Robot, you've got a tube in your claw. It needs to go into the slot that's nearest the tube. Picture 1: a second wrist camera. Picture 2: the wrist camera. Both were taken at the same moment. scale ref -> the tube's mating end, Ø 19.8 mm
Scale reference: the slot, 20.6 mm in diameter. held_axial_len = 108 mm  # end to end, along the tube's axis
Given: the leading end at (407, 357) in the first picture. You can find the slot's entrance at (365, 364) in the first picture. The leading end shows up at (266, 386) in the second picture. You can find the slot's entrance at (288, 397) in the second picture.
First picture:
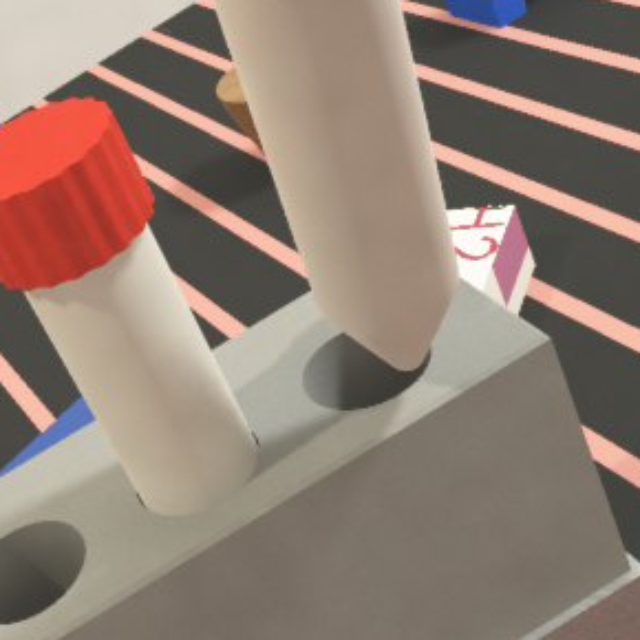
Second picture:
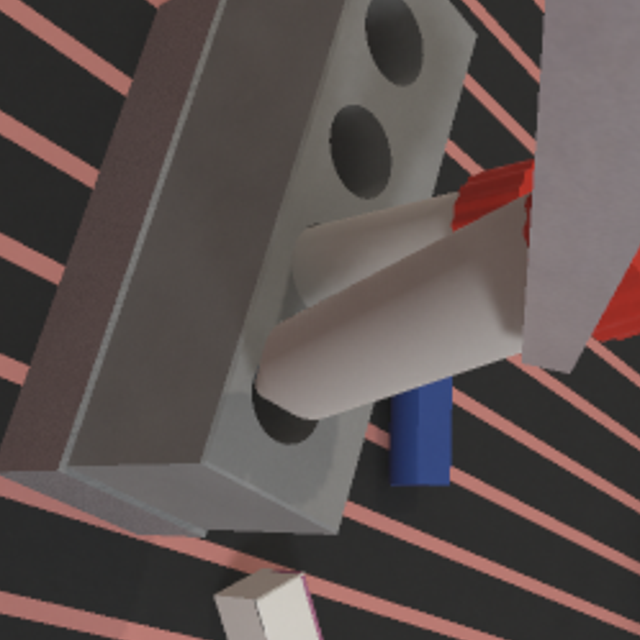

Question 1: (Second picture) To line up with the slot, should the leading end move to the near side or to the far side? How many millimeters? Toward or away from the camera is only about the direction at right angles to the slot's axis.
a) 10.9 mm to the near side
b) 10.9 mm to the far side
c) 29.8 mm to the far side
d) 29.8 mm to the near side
b
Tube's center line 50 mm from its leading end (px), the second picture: (404, 327)
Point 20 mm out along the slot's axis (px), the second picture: (355, 391)
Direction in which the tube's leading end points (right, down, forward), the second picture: [-0.56, 0.05, 0.83]
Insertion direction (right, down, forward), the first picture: [0.43, 0.79, 0.44]
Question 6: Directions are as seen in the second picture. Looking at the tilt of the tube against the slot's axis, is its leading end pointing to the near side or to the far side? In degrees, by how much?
Far side, 13°
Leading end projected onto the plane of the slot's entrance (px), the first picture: (418, 385)
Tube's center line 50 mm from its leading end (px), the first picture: (337, 111)
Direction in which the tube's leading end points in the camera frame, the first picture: [0.36, 0.66, 0.67]
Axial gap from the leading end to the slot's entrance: 5.6 mm
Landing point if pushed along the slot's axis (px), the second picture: (248, 387)
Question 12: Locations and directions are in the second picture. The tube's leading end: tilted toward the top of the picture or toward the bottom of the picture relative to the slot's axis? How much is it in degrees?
Down, 8°
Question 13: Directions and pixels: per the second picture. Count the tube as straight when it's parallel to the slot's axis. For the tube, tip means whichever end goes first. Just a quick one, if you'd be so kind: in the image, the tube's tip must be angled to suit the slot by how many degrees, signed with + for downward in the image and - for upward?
-8°
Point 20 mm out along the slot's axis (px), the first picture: (322, 264)
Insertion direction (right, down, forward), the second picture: [-0.75, -0.05, 0.66]
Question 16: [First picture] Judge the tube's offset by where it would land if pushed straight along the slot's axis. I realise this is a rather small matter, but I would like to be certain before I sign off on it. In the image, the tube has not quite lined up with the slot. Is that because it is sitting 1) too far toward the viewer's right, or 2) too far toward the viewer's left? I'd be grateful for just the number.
1
